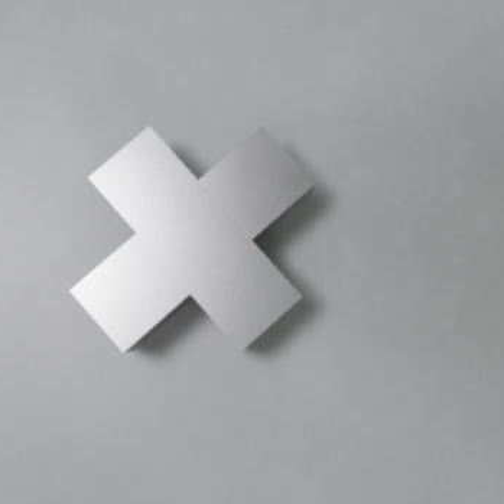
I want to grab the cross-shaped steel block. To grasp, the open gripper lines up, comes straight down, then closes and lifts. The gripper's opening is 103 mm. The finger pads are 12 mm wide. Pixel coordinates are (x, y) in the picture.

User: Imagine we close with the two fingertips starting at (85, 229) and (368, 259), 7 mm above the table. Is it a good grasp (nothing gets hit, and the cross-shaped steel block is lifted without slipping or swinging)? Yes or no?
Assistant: Yes
